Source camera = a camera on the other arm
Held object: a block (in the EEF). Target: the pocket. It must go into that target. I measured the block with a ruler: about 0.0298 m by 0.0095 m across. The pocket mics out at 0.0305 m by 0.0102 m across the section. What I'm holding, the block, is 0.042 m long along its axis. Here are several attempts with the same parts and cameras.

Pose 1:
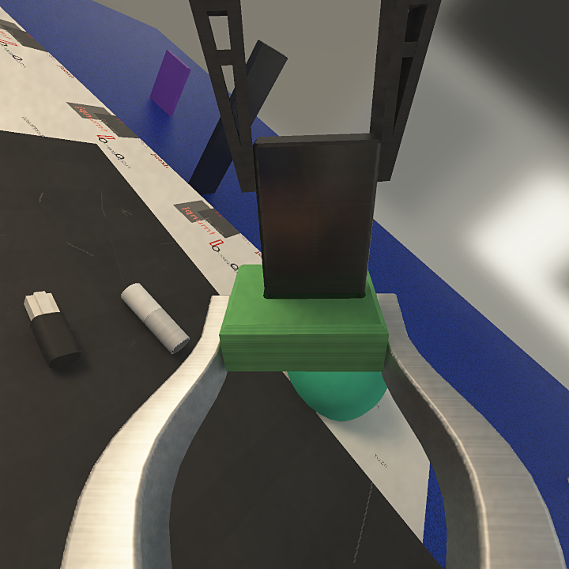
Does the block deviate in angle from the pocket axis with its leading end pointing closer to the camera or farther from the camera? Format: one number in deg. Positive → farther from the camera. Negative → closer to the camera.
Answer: 0
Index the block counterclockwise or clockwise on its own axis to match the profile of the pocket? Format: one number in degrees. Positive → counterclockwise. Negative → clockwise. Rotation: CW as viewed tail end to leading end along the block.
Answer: 0
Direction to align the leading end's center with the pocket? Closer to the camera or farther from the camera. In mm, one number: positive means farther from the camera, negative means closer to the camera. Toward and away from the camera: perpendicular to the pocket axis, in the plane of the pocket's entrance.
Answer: 0
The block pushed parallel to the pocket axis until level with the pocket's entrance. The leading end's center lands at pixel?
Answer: (314, 288)
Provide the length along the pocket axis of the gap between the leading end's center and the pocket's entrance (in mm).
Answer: 1 mm

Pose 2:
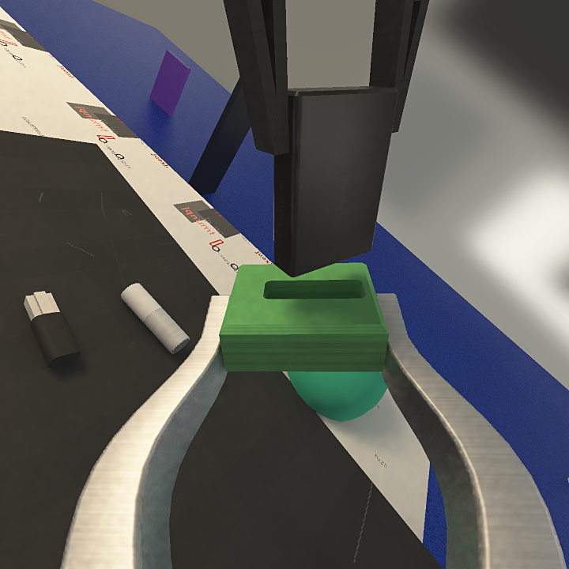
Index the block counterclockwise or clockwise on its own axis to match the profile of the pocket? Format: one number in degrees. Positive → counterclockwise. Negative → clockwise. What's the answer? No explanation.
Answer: -36
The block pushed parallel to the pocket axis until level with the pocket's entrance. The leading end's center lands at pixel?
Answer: (323, 289)
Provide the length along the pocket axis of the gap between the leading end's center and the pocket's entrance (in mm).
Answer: 11 mm

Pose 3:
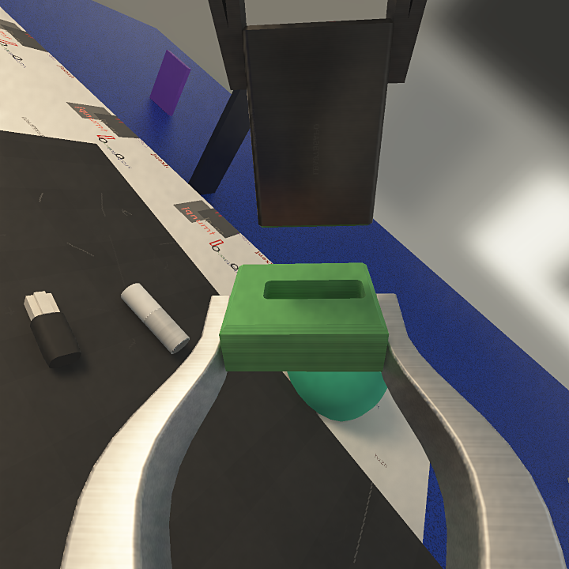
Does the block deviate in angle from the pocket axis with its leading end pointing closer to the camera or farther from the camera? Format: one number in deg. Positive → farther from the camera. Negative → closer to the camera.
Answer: 0
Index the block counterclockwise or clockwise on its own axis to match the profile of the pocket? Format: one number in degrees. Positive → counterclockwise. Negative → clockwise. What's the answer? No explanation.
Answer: 0
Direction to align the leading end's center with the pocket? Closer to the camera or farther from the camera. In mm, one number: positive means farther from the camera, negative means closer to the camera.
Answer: 0
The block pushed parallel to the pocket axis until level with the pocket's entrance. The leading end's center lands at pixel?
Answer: (313, 289)
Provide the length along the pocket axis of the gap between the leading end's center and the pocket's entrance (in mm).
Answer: 22 mm

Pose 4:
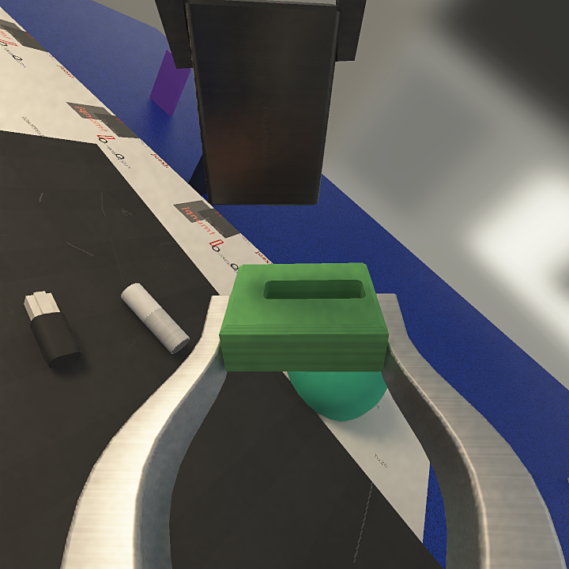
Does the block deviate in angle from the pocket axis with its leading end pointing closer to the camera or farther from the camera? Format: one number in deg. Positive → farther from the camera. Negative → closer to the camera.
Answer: 9
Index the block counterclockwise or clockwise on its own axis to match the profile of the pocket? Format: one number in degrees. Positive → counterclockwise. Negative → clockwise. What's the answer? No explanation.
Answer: -7
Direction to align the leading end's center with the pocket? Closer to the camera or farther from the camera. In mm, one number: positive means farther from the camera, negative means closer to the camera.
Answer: -6
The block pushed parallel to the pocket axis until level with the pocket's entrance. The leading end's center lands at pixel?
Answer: (269, 279)
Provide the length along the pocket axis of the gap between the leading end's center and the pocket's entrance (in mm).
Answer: 27 mm

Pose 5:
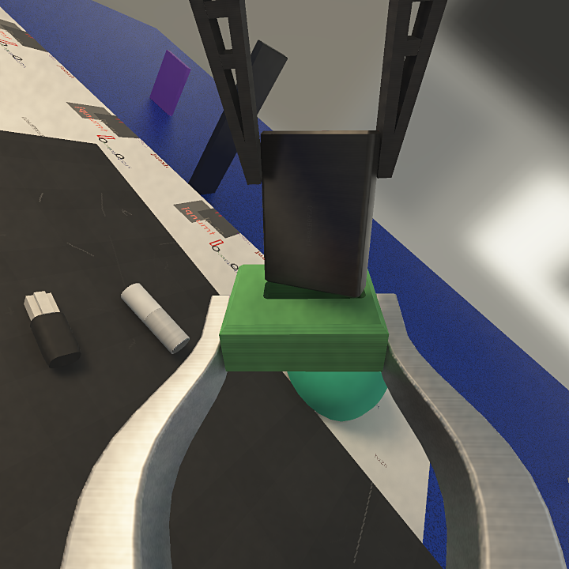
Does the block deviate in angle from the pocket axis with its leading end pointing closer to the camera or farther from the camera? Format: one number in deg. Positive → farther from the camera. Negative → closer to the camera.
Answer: -9
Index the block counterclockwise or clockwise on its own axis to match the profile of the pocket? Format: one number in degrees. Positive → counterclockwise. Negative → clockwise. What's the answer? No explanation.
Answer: 23
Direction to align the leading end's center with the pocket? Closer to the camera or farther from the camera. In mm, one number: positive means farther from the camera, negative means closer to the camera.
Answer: 0
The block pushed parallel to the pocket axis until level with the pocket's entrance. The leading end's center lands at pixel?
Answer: (313, 289)
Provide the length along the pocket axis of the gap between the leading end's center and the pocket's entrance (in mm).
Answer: 2 mm

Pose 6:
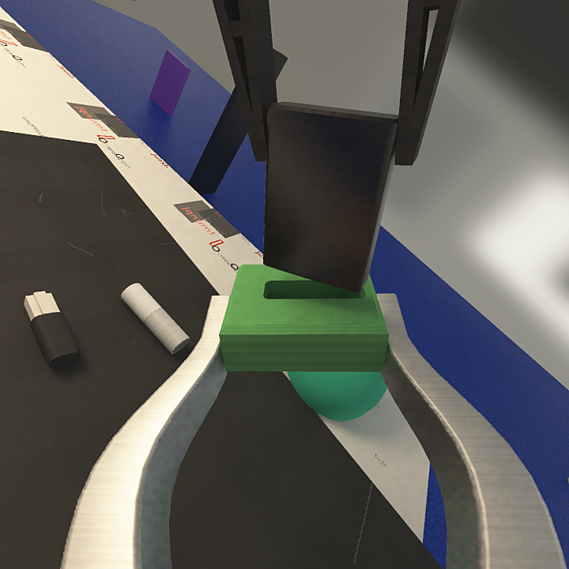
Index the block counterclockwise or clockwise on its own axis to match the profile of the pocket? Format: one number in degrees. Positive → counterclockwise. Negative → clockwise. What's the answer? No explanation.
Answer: 24
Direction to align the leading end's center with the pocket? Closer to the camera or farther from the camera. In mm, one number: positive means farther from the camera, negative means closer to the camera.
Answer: 2
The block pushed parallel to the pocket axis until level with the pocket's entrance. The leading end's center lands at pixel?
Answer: (313, 292)
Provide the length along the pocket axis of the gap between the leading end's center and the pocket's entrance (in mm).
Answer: 7 mm

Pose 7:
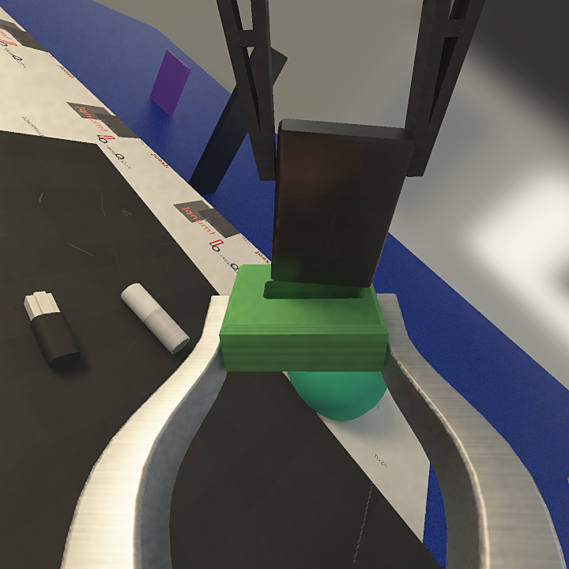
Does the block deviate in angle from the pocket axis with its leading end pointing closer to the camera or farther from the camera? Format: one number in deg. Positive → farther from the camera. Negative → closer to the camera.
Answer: 8
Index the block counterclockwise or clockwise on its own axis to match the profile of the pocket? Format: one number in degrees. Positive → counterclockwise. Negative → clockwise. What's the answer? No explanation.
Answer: 0
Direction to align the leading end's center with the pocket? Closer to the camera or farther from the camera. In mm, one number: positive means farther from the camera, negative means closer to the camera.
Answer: -1
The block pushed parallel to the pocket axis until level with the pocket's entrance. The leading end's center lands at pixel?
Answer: (319, 286)
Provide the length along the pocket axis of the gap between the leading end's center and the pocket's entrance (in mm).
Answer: 4 mm

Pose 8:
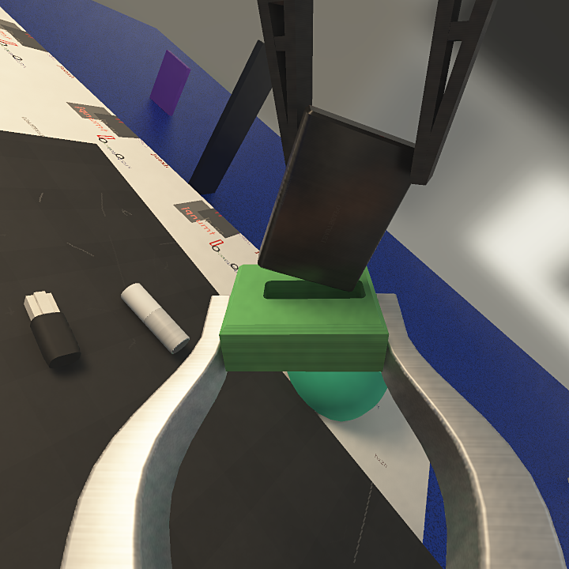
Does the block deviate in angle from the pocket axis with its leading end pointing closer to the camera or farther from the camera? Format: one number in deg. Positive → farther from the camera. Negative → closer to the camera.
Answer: 1
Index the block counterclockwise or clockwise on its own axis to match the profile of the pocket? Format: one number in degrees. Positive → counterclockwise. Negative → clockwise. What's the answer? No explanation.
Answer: -2
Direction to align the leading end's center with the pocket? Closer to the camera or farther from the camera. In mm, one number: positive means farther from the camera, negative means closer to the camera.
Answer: -1
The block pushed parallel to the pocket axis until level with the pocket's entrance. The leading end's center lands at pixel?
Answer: (305, 286)
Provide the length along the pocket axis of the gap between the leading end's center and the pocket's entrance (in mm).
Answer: 5 mm
